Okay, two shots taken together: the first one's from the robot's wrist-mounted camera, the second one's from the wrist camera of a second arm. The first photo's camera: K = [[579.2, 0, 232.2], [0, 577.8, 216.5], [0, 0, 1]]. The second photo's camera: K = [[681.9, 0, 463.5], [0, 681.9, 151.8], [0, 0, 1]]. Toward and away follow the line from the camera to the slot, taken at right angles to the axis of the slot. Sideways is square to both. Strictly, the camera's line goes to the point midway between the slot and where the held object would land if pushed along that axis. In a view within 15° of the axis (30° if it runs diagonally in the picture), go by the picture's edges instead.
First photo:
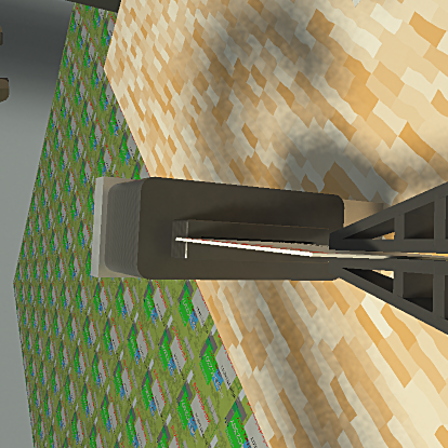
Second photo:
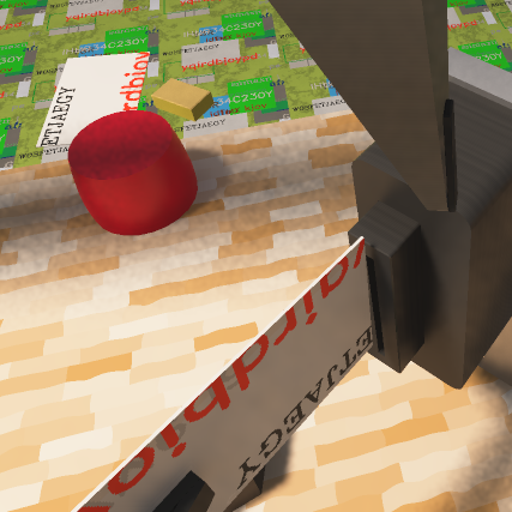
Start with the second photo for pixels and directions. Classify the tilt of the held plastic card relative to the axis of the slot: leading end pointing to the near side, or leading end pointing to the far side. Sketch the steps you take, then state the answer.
Leading end at (368, 295)
50 mm back along its center line: (234, 434)
If it were straight, that would be at (239, 440)
The difference has a component of 0.9 px to the near side
At about 0.65 px/mm, that's 0.9 / 0.65 = 1.4 mm
Its rear end leans asin(1.4 / 50) = 2° that way, so its leading end points to the far side
Final answer: Far side
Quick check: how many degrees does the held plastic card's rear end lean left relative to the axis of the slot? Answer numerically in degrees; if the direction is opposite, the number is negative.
2
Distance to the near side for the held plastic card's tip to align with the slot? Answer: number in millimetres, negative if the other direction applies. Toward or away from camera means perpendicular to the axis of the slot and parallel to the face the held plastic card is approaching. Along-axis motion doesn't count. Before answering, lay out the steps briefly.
The second photo: leading end at (368, 295), slot at (376, 310)
The first photo: leading end at (240, 241), slot at (263, 242)
Let g be the gap along the axis, d the offset away from the second photo's camera, and s the offset to the right in the second photo
s ≈ -4.8 mm
In the second photo it looks -1.7 mm out along the axis: 0.93 g + 0.37 d = -1.7
In the first photo it looks -8.8 mm out along the axis: 0.54 g + 0.77 d + 0.34 s = -8.8
Solving: g = 2.6 mm, d = -11.1 mm
Final answer: -11.1
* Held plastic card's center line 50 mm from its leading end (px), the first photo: (316, 249)
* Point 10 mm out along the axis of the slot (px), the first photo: (277, 243)
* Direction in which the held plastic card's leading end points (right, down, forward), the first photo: [-0.46, -0.01, 0.89]
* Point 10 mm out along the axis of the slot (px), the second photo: (355, 335)
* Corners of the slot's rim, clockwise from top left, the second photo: (365, 254), (373, 259), (385, 356), (378, 352)
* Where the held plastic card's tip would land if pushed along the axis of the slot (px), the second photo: (373, 289)
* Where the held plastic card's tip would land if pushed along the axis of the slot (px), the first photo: (237, 241)
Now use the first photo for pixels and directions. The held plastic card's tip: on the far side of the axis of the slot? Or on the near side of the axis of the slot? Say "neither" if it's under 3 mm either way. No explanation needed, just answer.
Near side
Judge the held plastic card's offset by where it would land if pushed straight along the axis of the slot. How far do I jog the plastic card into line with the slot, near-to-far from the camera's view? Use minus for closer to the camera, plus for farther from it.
+12.1 mm
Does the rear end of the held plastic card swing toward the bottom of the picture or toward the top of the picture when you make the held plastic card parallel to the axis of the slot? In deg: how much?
Up, 1°
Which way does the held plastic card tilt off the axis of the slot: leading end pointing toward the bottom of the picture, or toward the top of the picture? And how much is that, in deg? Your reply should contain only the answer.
Up, 1°
